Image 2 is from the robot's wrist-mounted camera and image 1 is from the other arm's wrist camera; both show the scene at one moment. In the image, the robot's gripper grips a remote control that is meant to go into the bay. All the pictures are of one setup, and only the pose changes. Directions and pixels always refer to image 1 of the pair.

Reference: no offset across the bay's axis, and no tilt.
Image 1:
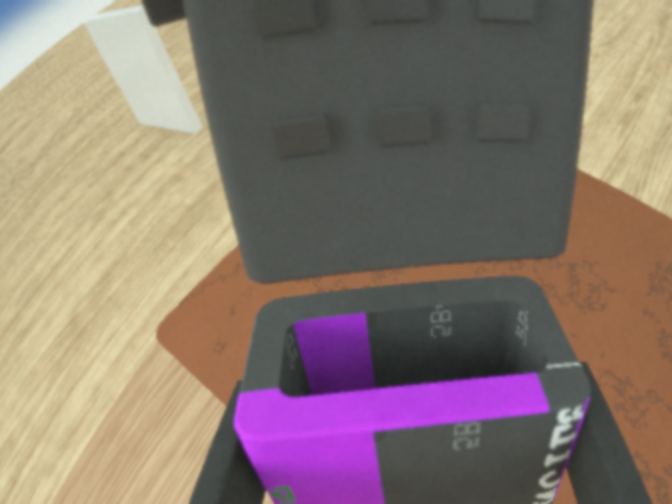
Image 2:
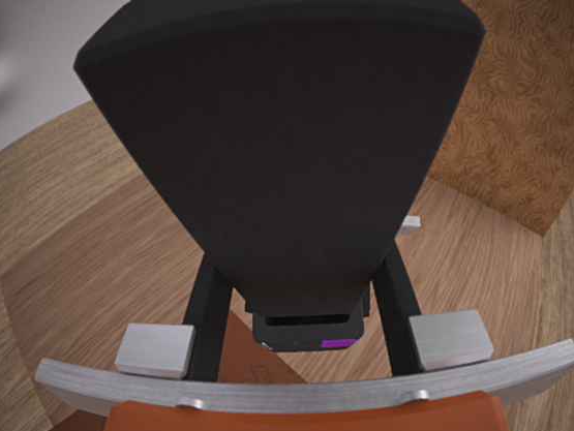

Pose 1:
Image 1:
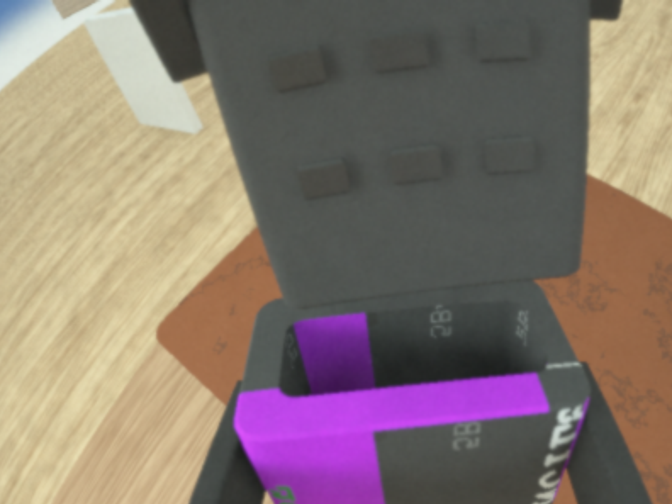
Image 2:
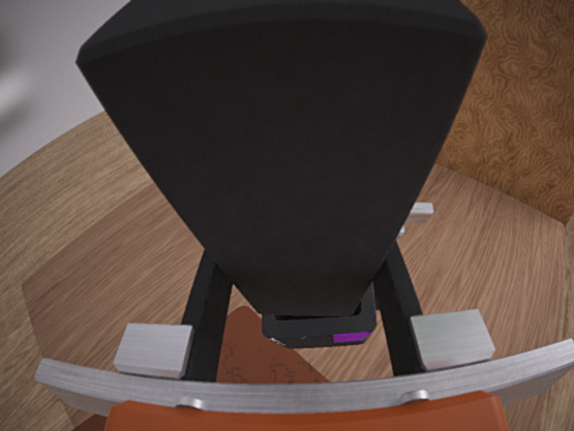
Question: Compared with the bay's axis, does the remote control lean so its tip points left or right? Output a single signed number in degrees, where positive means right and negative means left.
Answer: 5
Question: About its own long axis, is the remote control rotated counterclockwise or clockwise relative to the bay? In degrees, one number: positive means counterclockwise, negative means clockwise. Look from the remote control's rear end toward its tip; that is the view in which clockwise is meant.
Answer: -4
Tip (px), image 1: [429, 260]
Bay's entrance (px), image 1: [410, 343]

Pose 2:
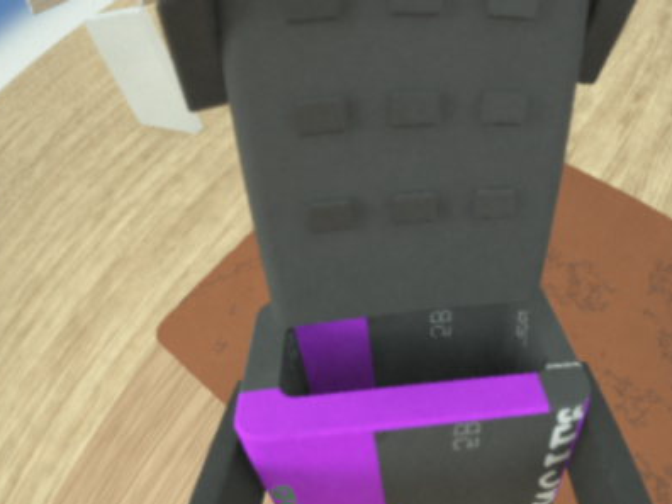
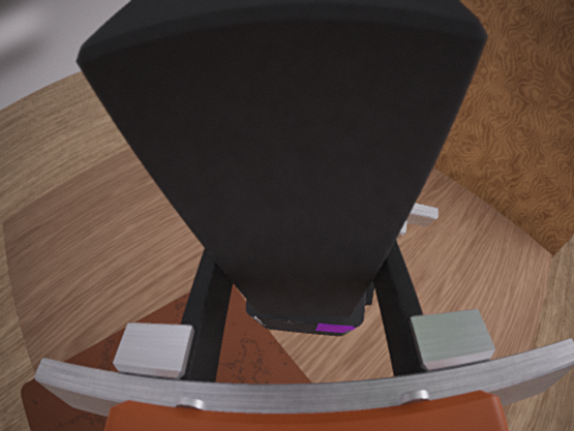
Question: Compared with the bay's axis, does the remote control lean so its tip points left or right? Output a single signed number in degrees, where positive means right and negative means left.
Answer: -2
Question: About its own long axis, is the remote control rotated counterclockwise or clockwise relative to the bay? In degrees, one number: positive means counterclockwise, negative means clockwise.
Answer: 4
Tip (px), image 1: [403, 282]
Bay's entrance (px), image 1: [410, 343]

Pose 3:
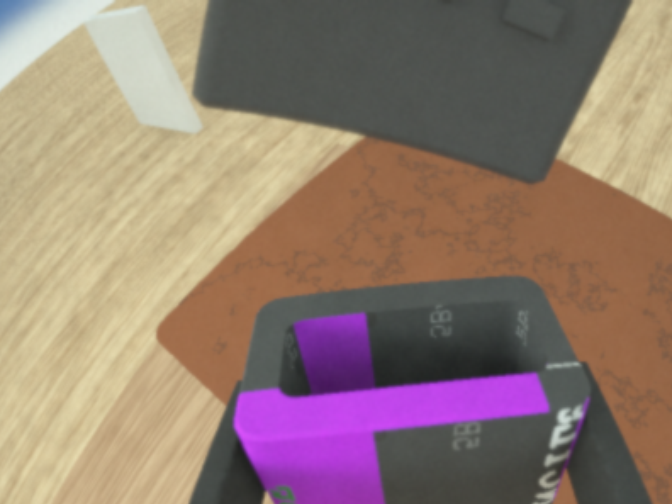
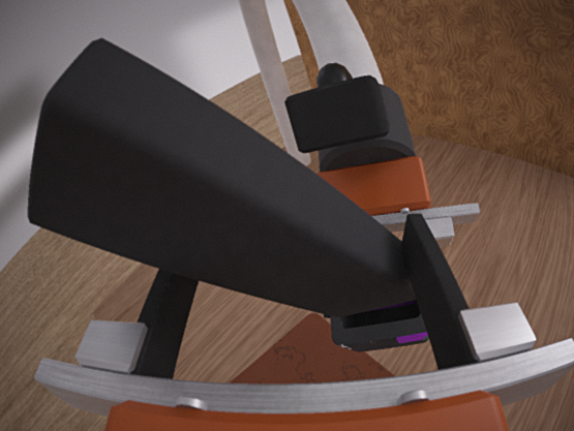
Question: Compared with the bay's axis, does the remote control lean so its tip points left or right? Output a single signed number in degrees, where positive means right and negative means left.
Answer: -20
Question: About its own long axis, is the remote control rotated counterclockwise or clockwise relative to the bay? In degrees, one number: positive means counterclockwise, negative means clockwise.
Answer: -1
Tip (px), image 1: [373, 120]
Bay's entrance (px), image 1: [410, 343]

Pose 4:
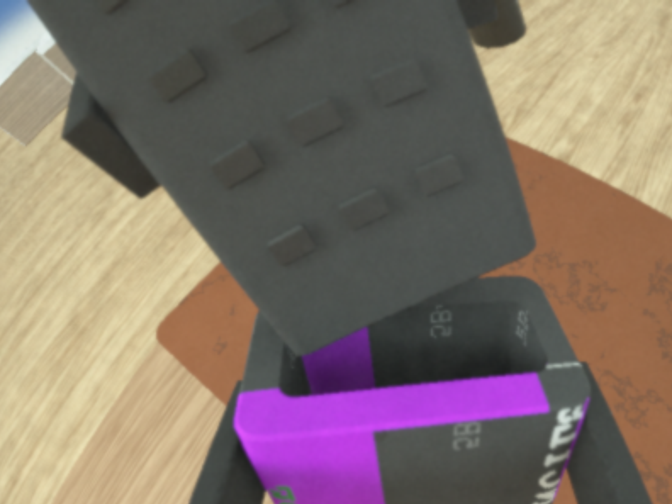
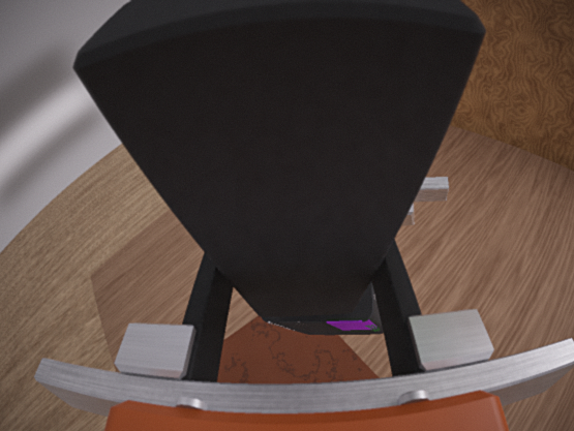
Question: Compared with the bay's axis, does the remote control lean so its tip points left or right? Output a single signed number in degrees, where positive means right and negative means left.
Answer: 19
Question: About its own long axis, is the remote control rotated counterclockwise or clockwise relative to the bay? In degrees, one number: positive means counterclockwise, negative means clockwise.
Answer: 6
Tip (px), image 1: [405, 276]
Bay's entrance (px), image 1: [410, 343]

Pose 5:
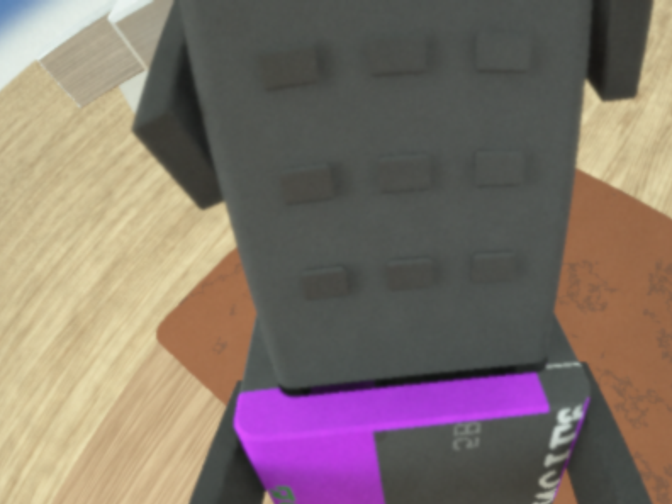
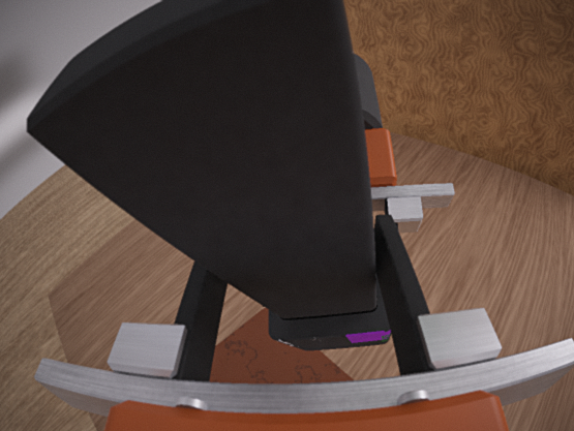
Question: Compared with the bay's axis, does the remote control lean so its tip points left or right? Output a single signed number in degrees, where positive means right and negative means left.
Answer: 0
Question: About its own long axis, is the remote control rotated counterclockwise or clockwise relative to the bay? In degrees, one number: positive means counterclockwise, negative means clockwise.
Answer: 0
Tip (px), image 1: [409, 340]
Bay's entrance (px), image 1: [410, 343]
